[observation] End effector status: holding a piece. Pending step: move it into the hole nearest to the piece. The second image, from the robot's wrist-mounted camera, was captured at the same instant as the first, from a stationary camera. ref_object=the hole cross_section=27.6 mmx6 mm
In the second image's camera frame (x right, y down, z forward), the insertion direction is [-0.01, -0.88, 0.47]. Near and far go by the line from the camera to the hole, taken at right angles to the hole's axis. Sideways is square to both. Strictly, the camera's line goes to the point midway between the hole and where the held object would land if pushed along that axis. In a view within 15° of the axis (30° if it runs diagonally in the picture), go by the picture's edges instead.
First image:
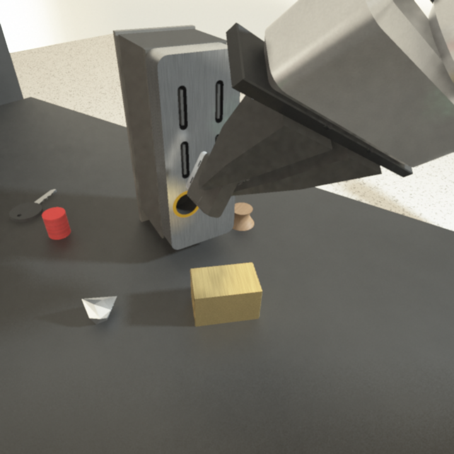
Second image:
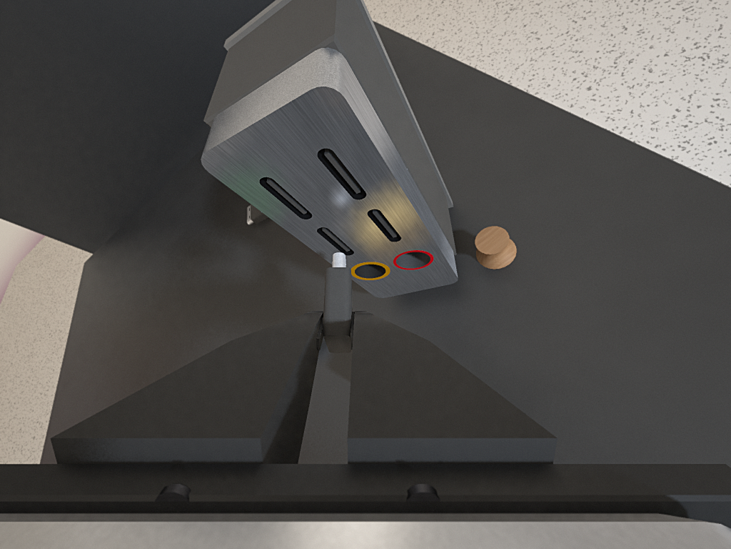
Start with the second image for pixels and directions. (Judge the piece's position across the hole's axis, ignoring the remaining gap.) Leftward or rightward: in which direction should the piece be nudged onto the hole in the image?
Leftward
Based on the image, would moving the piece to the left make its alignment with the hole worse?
No
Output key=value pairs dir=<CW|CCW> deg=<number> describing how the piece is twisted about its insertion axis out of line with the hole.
dir=CW deg=29
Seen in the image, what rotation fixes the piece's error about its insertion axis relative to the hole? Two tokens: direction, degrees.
anticlockwise 29
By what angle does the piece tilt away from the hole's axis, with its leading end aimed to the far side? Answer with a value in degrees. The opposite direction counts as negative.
0
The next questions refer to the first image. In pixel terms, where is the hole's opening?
(185, 160)
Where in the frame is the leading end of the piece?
(196, 170)
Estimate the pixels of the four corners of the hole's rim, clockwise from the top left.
(180, 142), (188, 140), (189, 177), (182, 179)
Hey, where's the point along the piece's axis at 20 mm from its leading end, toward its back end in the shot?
(211, 184)
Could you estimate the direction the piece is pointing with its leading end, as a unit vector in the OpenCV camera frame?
[-0.50, -0.52, 0.69]
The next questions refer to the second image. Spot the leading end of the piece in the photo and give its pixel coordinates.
(340, 267)
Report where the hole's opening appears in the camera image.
(336, 242)
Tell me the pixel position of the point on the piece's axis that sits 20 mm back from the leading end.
(339, 308)
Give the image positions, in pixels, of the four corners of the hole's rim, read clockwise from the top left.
(314, 230), (325, 226), (356, 253), (346, 256)
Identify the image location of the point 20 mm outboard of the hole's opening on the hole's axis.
(335, 280)
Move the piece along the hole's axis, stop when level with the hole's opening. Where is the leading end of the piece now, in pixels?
(341, 243)
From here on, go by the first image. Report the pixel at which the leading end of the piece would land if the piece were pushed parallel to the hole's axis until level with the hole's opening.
(187, 162)
